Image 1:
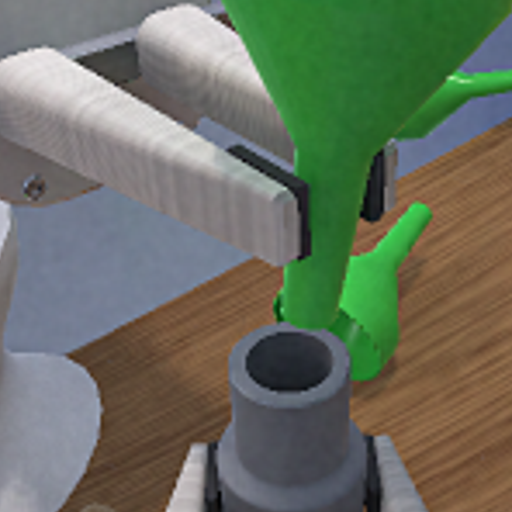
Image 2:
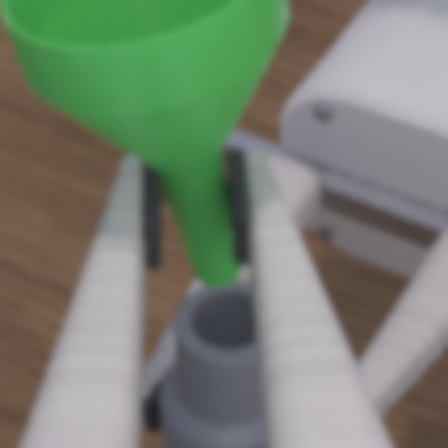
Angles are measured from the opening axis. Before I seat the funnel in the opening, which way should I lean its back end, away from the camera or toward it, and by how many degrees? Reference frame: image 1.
Toward the camera, by 6 degrees.

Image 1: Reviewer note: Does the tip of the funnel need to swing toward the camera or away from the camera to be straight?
The tip needs to swing 6° away from the camera.

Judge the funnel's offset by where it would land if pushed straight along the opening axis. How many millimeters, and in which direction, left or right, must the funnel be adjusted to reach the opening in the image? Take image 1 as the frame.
3 mm, left

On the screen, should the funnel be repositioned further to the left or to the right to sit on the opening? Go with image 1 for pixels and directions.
It should be repositioned further to the left.

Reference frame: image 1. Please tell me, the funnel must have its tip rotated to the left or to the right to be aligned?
To the right.

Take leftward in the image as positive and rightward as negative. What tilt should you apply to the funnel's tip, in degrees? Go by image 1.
-8°

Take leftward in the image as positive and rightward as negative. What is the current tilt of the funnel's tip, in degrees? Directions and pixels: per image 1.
8°
